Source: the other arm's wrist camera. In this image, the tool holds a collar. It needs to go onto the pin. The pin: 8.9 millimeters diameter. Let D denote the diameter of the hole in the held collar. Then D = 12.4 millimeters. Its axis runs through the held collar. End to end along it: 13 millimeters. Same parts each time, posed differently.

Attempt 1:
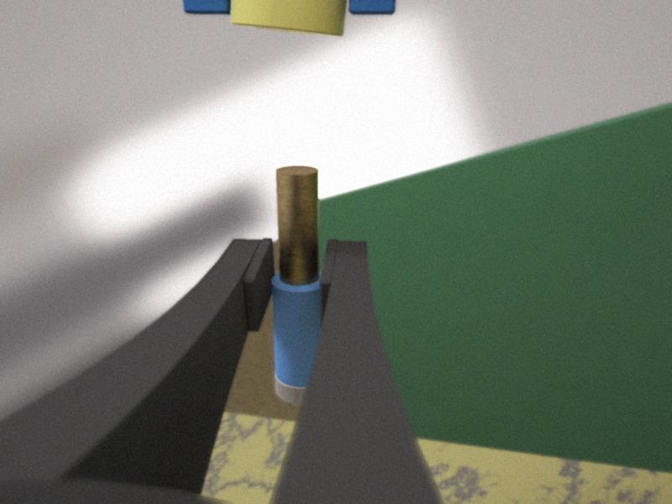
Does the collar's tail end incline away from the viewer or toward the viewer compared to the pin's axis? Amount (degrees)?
1° away

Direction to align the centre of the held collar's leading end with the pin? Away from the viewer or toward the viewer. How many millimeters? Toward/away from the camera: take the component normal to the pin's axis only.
3.6 mm toward

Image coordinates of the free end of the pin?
(297, 169)

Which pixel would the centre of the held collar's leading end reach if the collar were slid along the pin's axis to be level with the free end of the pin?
(291, 165)

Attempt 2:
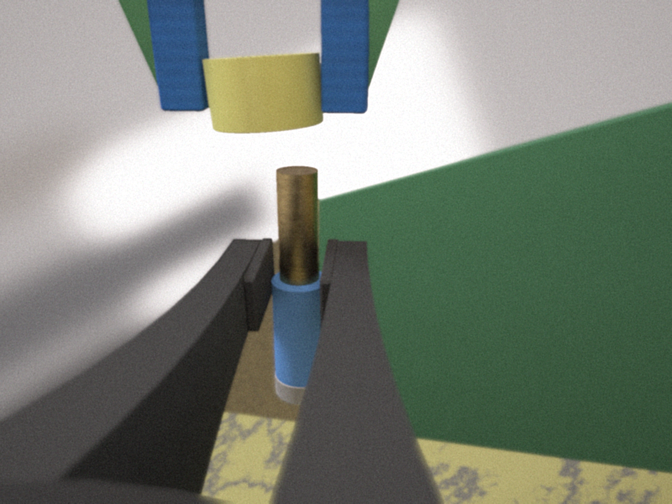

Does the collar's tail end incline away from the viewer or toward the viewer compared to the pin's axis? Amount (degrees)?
1° away

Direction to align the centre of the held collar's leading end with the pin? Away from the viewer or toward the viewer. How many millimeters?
1.7 mm away

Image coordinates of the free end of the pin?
(297, 169)

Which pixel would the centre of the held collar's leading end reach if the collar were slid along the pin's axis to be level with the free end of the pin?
(270, 172)

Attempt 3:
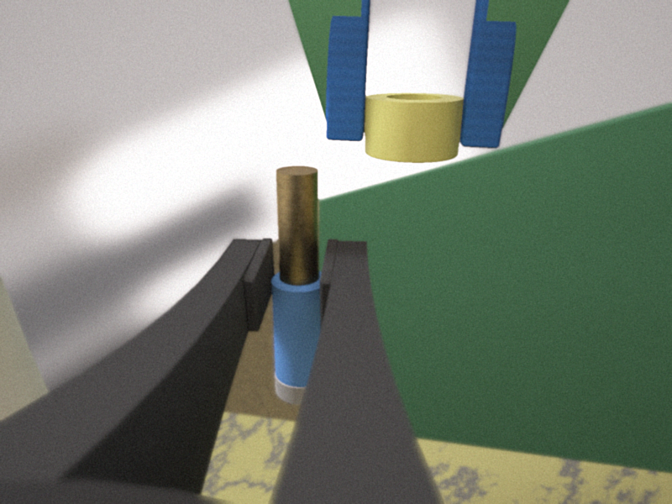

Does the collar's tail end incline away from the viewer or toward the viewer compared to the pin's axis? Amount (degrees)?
0°

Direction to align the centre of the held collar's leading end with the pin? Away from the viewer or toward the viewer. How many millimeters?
17.1 mm toward

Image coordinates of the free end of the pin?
(297, 169)

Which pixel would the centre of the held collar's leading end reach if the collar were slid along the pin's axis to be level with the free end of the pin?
(410, 154)

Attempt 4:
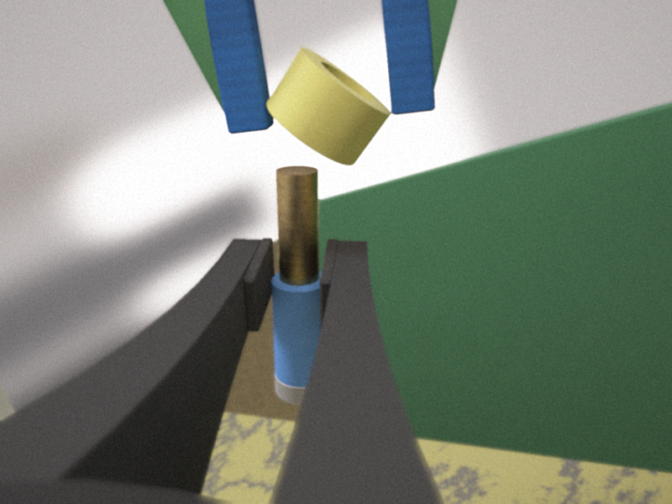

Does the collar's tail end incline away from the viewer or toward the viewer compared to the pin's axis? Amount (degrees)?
7° toward

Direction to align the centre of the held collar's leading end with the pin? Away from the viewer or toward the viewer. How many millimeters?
2.6 mm toward

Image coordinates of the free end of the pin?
(297, 169)

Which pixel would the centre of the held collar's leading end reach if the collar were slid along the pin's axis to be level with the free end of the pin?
(311, 166)

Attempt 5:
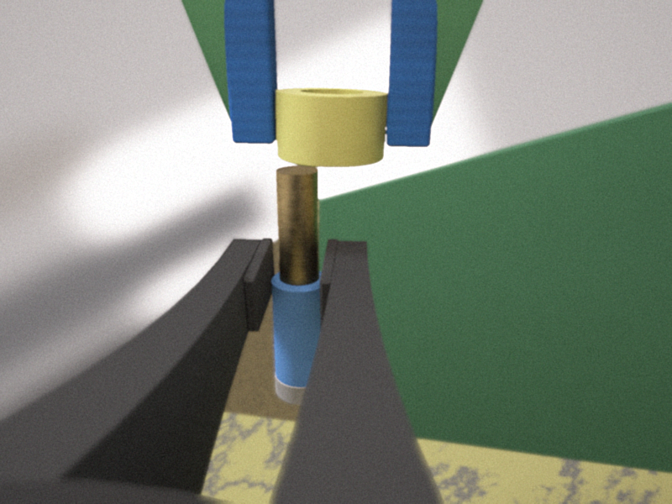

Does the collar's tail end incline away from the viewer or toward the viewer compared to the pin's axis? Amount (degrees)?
1° away

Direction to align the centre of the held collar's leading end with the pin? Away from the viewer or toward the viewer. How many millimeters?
0.6 mm away

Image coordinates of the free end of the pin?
(297, 169)

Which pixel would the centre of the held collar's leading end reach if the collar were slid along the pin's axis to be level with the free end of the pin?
(330, 170)
